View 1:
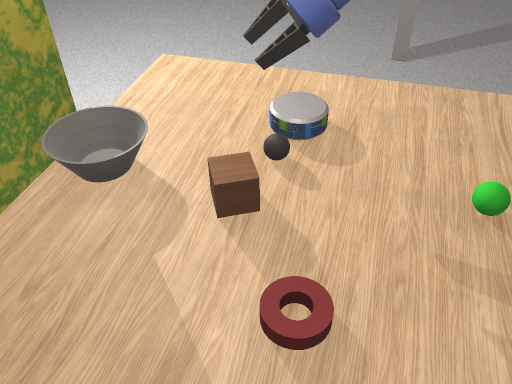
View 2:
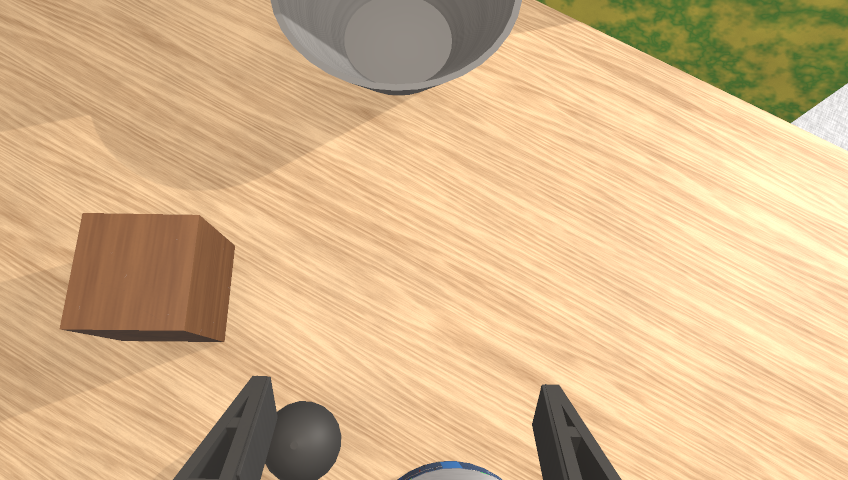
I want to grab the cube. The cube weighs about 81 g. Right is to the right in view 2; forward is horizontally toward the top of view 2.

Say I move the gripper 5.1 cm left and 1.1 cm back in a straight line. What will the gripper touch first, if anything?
Nothing
